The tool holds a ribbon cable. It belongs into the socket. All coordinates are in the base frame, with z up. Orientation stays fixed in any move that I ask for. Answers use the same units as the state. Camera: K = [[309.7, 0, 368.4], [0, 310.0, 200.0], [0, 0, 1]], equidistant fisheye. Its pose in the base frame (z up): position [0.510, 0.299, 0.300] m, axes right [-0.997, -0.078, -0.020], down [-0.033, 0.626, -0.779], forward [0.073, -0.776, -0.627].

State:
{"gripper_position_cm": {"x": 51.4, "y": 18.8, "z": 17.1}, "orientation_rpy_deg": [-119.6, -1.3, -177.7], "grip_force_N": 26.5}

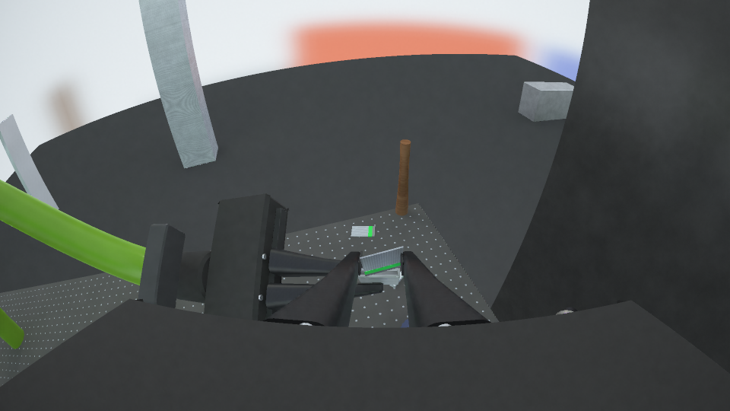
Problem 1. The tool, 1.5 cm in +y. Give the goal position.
{"x": 51.4, "y": 20.3, "z": 17.1}
